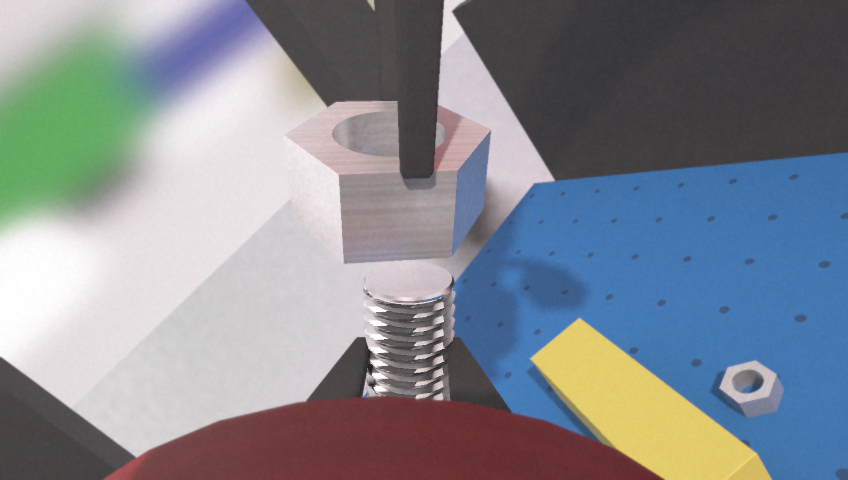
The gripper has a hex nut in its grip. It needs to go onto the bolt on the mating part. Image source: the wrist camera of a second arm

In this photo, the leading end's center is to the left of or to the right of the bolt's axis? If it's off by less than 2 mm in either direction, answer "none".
Left

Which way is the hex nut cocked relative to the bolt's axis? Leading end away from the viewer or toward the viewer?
Away

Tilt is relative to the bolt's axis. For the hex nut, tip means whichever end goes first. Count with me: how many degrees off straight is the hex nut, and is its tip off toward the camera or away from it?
12 degrees, away from the camera.

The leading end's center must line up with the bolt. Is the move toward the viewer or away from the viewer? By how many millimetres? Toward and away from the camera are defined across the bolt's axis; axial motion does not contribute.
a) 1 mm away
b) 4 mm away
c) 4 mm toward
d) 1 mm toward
b

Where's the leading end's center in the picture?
[390, 214]

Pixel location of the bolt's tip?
[408, 277]

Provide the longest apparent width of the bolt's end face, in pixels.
86 px

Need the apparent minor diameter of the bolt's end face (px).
36 px

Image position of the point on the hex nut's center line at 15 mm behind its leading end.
[389, 142]

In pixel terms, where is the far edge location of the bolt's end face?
[408, 261]

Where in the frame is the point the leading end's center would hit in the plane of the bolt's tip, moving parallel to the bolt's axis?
[391, 285]

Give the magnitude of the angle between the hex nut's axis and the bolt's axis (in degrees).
12°
